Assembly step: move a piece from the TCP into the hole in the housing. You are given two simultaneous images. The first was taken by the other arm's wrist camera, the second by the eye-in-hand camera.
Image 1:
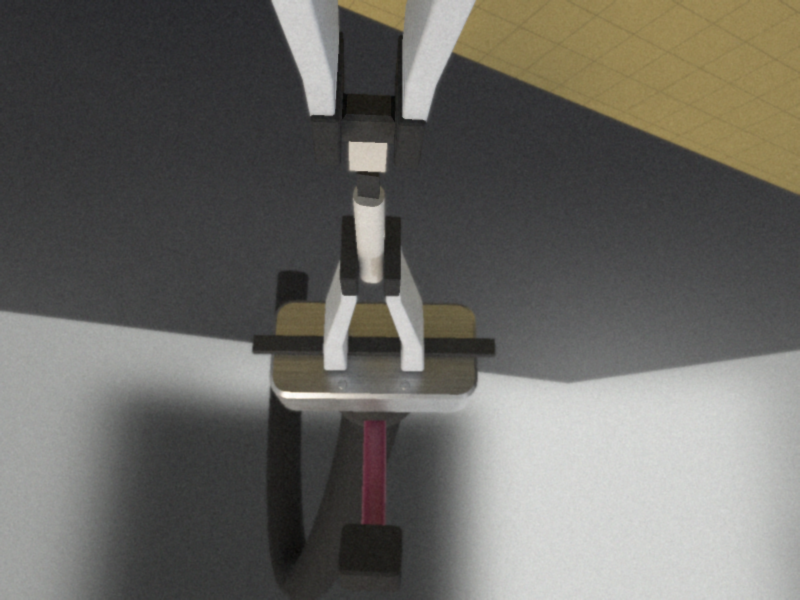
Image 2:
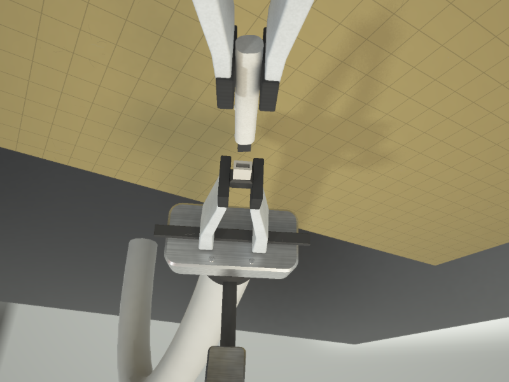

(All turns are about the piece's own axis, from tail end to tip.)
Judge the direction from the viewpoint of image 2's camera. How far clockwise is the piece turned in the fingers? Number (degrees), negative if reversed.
-7
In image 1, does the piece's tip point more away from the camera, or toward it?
toward
